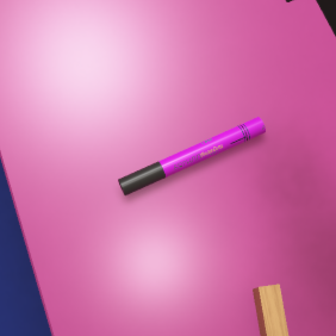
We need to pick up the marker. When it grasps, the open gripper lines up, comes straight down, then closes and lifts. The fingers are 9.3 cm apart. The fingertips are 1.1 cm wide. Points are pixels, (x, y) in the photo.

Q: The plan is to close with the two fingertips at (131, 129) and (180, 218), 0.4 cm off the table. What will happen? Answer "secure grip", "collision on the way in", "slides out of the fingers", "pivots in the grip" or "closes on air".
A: secure grip
